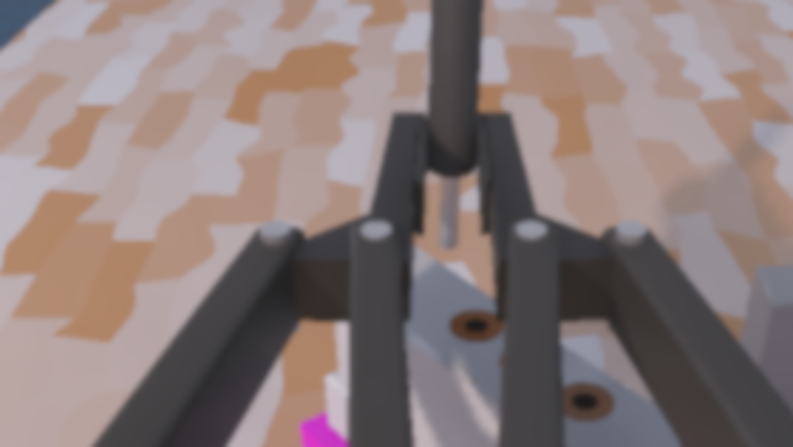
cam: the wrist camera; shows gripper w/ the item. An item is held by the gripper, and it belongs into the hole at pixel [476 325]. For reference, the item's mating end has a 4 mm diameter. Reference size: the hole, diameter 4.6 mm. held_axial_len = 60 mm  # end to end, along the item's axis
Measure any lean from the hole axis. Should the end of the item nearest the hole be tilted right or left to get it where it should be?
right

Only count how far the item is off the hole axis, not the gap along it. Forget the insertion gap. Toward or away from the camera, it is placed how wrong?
Too far away from the camera

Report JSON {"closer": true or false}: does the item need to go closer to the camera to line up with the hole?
{"closer": true}

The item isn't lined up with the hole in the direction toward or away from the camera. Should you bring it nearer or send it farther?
Nearer

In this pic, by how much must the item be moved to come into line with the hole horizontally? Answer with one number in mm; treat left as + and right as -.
-6 mm

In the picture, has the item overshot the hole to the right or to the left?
It has overshot to the left.

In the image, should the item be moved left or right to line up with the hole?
Right
